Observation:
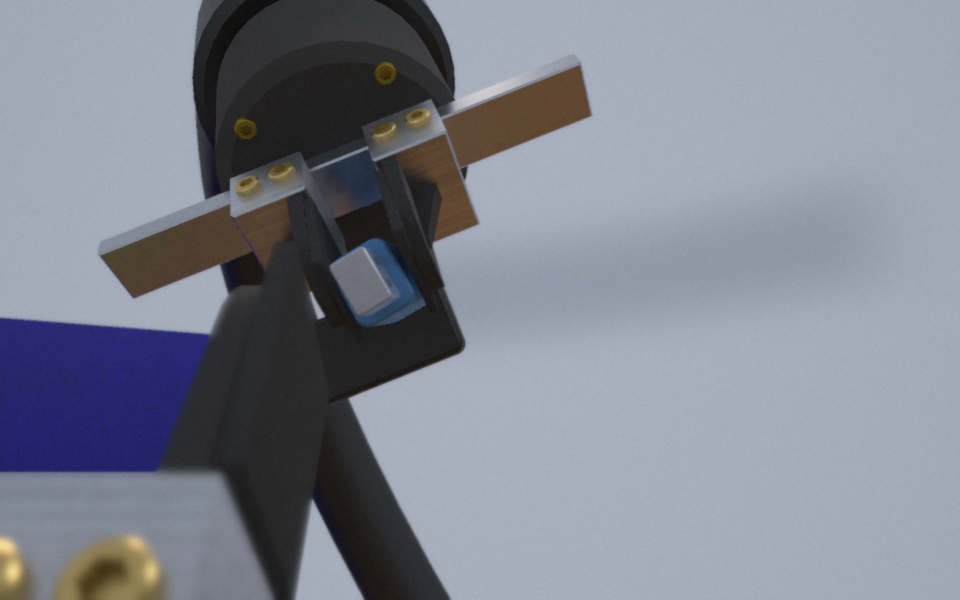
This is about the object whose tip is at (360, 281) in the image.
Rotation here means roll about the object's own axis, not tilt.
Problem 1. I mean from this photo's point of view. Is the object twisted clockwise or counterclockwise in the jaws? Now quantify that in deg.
Counterclockwise, 9 deg
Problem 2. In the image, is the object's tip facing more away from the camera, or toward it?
Toward
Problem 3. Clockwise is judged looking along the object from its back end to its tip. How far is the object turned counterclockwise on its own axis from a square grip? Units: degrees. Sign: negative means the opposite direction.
-9
